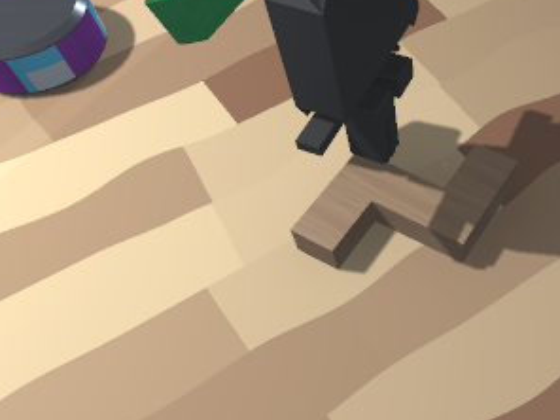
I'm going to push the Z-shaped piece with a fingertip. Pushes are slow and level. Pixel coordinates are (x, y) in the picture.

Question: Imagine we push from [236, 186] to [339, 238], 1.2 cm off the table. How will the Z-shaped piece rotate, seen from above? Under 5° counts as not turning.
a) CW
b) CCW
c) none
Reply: b
